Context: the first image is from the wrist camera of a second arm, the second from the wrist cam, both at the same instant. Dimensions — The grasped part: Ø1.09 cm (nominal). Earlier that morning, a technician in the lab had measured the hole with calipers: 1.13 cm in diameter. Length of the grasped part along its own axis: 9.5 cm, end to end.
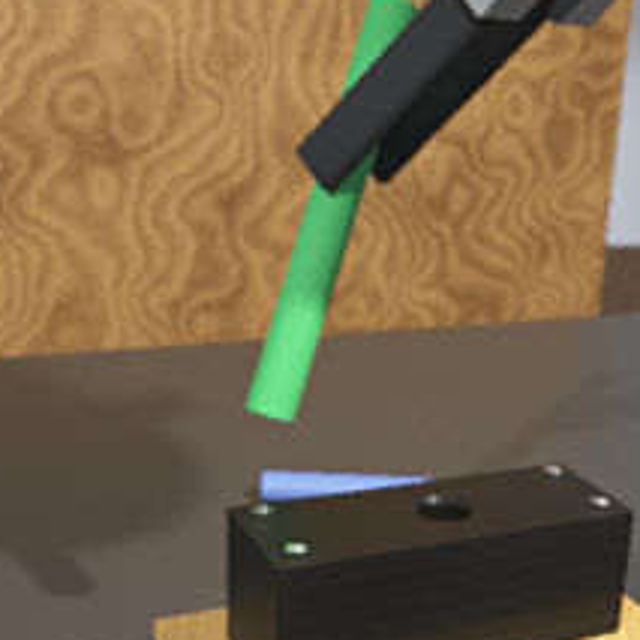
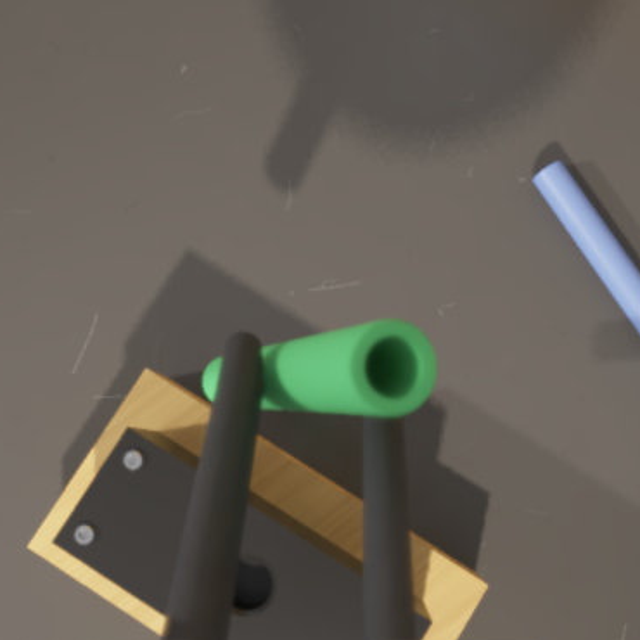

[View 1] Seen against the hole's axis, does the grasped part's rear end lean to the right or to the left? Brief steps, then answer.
Tip at (269, 413)
50 mm back along its center line: (335, 197)
If it were straight, that would be at (274, 187)
The difference has a component of 59.1 px to the right
At about 4.73 px/mm, that's 59.1 / 4.73 = 12.5 mm
Its rear end leans asin(12.5 / 50) = 14° that way, so its tip points to the left
Answer: Right
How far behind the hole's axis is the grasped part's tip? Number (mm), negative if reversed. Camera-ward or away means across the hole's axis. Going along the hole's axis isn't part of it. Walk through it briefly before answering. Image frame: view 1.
Tip at (269, 413), hole at (443, 508)
Gap along the axis ≈ 11.9 mm
Pushed straight in, it lands at (268, 463)
Its miss has a component of 39.0 px away from the viewer
Scale that way ≈ 1.75 px/mm
Offset = 39.0 / 1.75 = 22.3 mm
Answer: 22.3
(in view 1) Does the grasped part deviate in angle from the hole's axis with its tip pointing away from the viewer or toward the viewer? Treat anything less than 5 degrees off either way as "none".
Toward
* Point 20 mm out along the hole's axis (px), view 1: (449, 419)
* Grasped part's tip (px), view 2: (228, 381)
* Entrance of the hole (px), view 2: (246, 585)
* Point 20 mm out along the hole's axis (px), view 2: (232, 599)
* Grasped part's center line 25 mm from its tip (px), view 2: (254, 379)
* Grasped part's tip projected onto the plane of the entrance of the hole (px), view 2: (236, 386)
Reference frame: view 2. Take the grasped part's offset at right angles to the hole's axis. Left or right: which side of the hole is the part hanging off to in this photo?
left
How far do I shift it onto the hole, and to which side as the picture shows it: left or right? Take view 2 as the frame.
3.1 mm to the right
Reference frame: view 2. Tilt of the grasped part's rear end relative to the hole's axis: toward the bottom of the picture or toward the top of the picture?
Down
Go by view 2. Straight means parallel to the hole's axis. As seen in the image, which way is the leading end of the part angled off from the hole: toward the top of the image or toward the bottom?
top
